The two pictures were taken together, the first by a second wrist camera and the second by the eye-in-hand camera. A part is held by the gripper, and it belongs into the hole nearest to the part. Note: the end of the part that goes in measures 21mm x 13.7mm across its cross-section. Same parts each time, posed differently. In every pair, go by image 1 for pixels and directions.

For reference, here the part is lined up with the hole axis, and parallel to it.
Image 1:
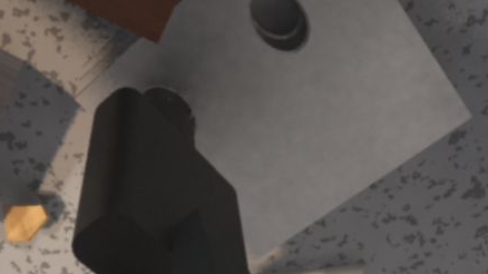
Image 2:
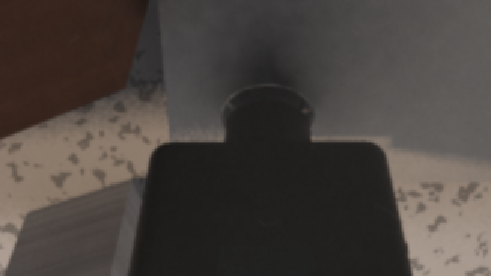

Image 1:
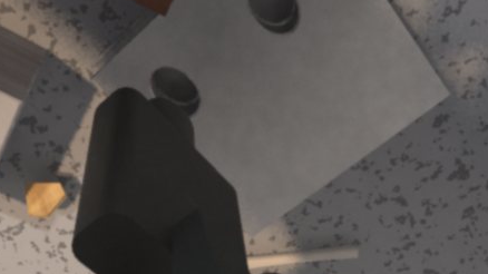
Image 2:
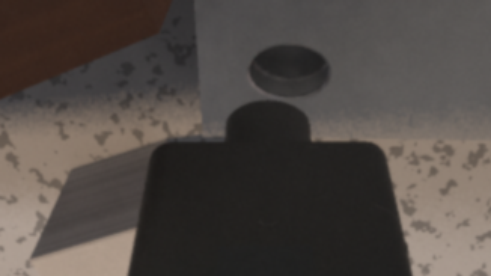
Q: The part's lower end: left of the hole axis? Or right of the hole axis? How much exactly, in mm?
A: Left, 2.5 mm
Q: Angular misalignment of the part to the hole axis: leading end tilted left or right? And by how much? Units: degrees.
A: Left, 1°
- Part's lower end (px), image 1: (168, 121)
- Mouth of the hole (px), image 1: (175, 93)
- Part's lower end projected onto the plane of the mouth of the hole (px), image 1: (169, 84)

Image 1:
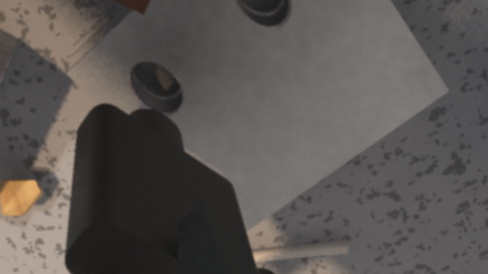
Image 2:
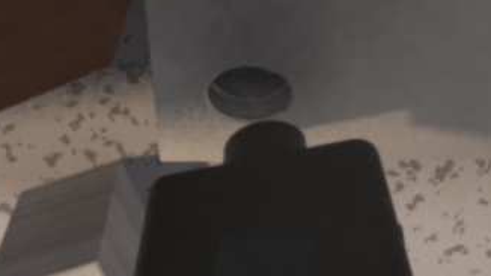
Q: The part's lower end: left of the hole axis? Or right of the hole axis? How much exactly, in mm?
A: Left, 0.7 mm
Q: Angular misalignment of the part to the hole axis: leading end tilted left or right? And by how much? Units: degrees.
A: Left, 3°
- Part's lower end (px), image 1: (154, 130)
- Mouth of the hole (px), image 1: (156, 89)
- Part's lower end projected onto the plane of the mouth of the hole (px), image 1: (154, 104)

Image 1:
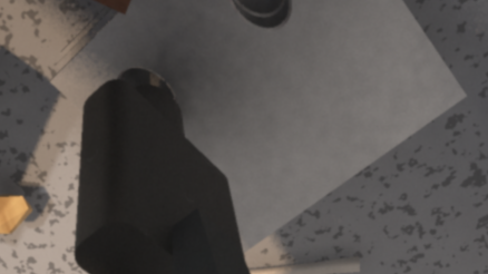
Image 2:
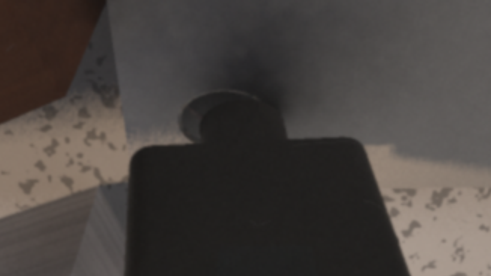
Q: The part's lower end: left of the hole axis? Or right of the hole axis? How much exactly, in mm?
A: Right, 3.0 mm
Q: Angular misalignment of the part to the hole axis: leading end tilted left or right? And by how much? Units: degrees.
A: Left, 4°
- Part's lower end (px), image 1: (156, 107)
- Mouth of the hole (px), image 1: (147, 97)
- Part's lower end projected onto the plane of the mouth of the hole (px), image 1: (156, 106)

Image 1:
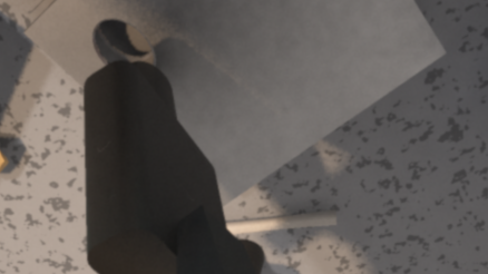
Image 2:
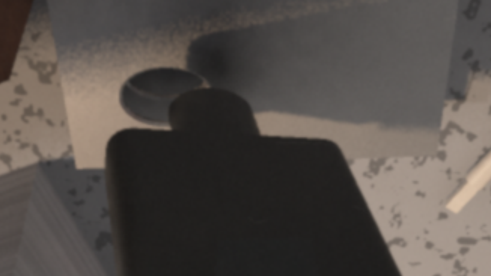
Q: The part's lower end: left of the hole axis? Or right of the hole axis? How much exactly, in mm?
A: Right, 8.0 mm
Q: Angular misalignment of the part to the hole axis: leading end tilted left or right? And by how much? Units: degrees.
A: Left, 5°
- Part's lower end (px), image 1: (148, 85)
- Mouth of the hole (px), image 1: (124, 50)
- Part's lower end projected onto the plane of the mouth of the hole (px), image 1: (148, 72)
